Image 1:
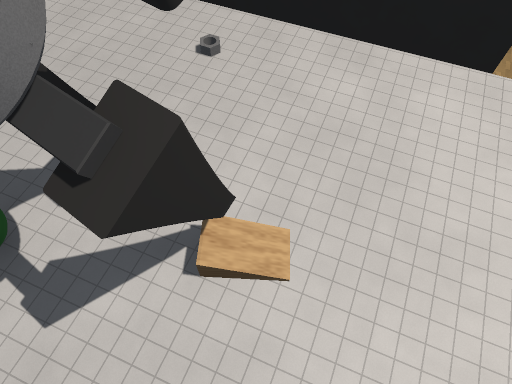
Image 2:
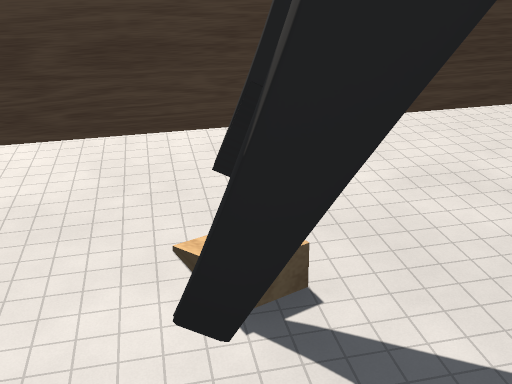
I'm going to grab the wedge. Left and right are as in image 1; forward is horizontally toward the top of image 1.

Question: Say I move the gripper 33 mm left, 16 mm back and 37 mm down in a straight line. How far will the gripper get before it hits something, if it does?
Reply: All the way
